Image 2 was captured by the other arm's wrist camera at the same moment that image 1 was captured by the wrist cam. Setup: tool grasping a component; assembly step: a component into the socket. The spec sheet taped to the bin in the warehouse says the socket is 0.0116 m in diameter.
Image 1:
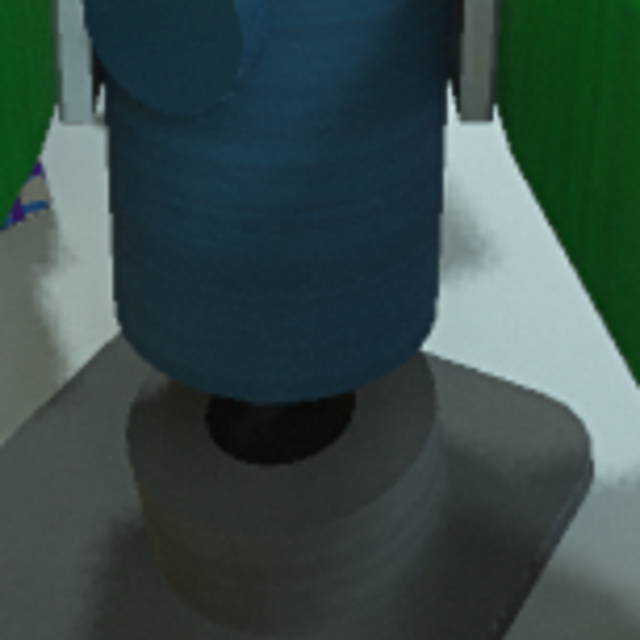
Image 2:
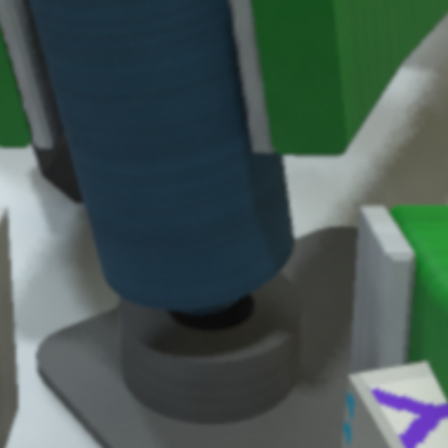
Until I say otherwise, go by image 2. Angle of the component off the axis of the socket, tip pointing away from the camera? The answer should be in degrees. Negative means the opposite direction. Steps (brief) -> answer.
If it were straight, the component would be seen about 55° from end-on
It's seen about 55° from end-on
Its top leans 55 - 55 = 0°
Answer: 0
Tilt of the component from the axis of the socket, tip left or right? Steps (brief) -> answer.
Tip at (205, 291)
30 mm back along its center line: (162, 75)
If it were straight, that would be at (207, 70)
The difference has a component of 44.9 px left
At about 8.99 px/mm, that's 44.9 / 8.99 = 5.0 mm
Its top leans asin(5.0 / 30) = 10° that way, so its tip points right
Answer: right
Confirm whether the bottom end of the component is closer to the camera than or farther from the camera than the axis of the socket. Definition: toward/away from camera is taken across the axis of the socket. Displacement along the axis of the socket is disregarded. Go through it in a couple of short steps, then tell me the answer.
Image 2: tip at (205, 291), socket at (210, 304)
Image 1: tip at (276, 362), socket at (280, 406)
Let g be the gap along the axis, d the offset away from image 2's camera, and s the offset to the right in image 2
s ≈ -0.6 mm
In image 2 it looks 1.7 mm out along the axis: 0.81 g + 0.58 d = 1.7
In image 1 it looks 3.2 mm out along the axis: 0.73 g - 0.67 d - 0.14 s = 3.2
Solving: g = 3.0 mm, d = -1.3 mm
Answer: closer
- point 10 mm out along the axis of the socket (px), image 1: (259, 304)
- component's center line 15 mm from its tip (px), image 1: (276, 192)
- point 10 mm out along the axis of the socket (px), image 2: (211, 239)
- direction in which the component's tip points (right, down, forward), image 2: [0.17, 0.79, 0.59]
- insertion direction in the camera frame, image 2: [0.01, 0.81, 0.59]
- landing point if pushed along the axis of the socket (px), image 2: (205, 310)
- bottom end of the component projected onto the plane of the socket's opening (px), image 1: (282, 392)
